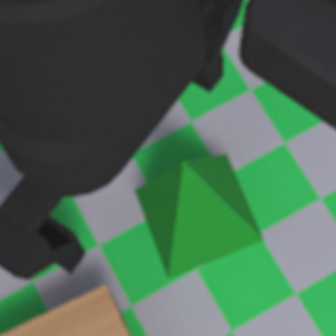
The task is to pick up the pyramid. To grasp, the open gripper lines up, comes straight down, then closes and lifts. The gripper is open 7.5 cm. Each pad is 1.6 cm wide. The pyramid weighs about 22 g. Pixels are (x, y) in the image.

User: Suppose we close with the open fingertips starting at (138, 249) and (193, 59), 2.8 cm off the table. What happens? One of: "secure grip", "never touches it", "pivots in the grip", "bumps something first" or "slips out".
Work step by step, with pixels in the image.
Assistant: Way in: clear.
The fingers overlap it by 1.6 cm from their tips.
They meet a corner or a slope.
That's too steep for friction to hold.
Answer: slips out
